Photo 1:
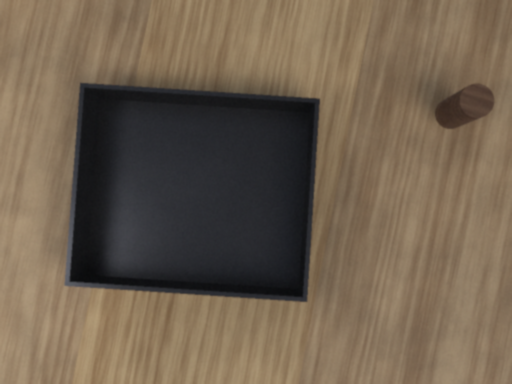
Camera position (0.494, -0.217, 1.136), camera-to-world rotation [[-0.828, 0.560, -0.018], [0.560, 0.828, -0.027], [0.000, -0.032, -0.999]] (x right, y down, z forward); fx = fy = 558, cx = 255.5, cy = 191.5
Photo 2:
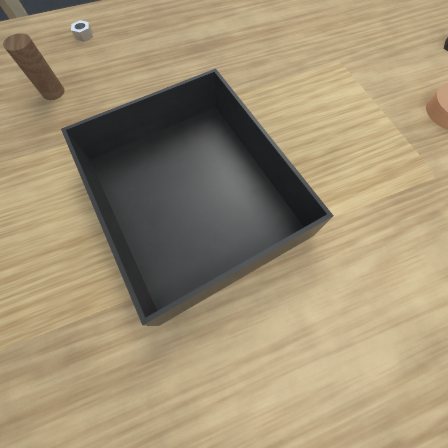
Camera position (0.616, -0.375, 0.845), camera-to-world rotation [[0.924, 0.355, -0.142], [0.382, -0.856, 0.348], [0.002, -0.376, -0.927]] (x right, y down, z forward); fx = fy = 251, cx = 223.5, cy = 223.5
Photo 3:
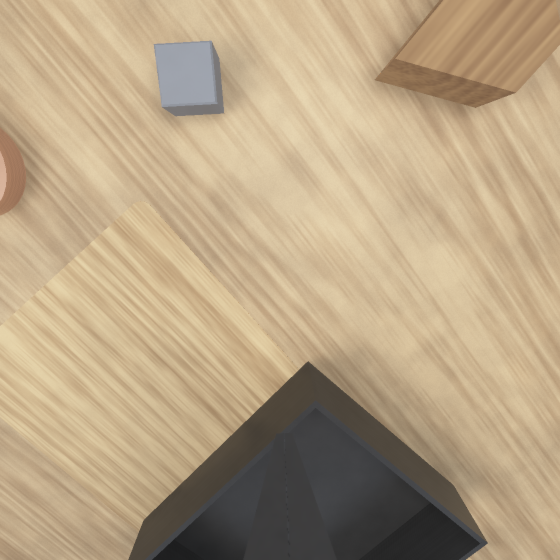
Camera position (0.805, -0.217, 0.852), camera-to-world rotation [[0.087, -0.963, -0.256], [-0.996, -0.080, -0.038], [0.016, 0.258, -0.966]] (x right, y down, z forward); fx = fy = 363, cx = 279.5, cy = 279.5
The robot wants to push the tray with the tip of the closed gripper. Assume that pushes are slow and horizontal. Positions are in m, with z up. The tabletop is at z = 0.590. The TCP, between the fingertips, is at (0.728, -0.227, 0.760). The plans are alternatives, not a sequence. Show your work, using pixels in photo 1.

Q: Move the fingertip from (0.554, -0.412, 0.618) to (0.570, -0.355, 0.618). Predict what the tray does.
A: Center of mass: (197, 193)
Path: (85, 72) to (105, 132)
Looking along the push, its line passes 0.062 m right of the center of mass.
Pushing on the right turns it counterclockwise.
Answer: It slides, and turns counterclockwise by about 10° (seen from above).

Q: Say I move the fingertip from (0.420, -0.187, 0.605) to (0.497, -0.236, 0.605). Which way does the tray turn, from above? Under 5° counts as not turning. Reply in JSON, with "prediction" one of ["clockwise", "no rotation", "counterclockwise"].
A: Center of mass: (197, 193)
Path: (338, 192) to (241, 195)
Looking along the push, its line passes 0.003 m left of the center of mass.
That leaves almost no lever to turn it.
Answer: {"prediction": "no rotation"}

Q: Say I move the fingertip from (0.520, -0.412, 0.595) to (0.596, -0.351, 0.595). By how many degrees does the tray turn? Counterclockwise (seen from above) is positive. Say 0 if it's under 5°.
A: Center of mass: (197, 193)
Path: (122, 59) to (91, 154)
Looking along the push, its line passes 0.111 m right of the center of mass.
Pushing on the right turns it counterclockwise.
Answer: 23

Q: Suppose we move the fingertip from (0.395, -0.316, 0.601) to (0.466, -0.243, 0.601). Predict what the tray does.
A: Center of mass: (197, 193)
Path: (283, 67) to (264, 170)
Looking along the push, its line passes 0.059 m left of the center of mass.
Pushing on the left turns it clockwise.
Answer: It slides, and turns clockwise by about 20° (seen from above).
